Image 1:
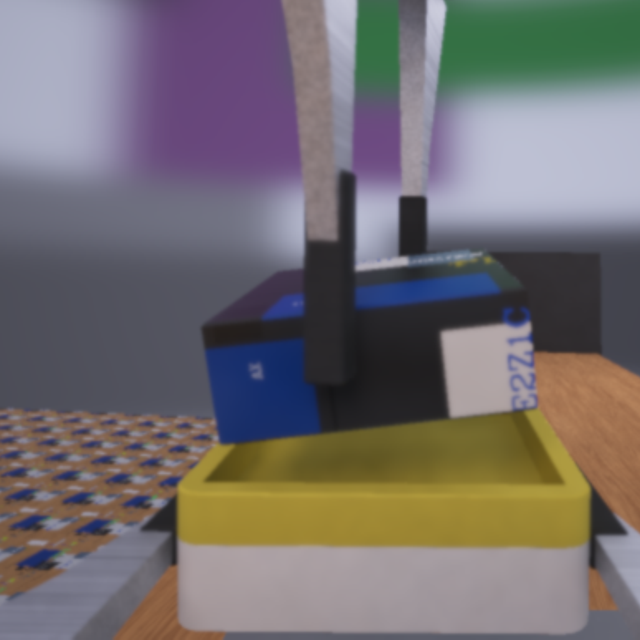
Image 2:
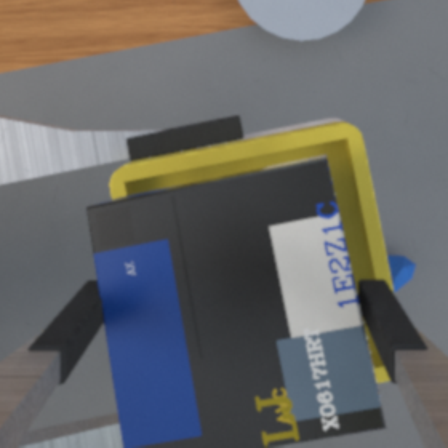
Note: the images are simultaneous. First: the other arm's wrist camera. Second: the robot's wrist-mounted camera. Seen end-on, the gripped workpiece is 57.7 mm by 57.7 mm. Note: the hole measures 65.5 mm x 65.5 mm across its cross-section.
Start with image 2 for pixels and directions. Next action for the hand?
Swing the gripped workpiece's rear end 7 deg to the right and 5 deg away from the viewer, pivoting on its leading end. Shift the gripped workpiece 3.9 mm to the right. Then push it straight in.

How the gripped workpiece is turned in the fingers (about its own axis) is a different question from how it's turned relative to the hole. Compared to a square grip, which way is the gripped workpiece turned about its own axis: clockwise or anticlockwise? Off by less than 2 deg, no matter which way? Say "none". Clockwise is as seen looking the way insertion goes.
anticlockwise
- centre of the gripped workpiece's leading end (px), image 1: (386, 374)
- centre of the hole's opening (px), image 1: (393, 422)
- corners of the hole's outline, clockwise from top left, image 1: (287, 384), (510, 386), (566, 485), (202, 482)
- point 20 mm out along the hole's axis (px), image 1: (394, 338)
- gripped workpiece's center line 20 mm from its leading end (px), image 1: (375, 289)
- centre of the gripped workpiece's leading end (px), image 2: (242, 285)
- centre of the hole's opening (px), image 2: (257, 272)
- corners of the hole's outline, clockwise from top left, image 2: (124, 181), (347, 137), (393, 364), (166, 410)
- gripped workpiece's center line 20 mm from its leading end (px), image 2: (229, 308)
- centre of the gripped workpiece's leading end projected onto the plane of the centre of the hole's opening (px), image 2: (244, 269)
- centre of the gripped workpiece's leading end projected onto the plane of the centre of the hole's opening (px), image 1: (385, 428)

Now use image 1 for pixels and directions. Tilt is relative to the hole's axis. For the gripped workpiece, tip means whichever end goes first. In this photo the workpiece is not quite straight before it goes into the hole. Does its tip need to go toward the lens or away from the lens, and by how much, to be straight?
Toward the lens, 5°

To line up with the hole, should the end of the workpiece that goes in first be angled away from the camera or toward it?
toward
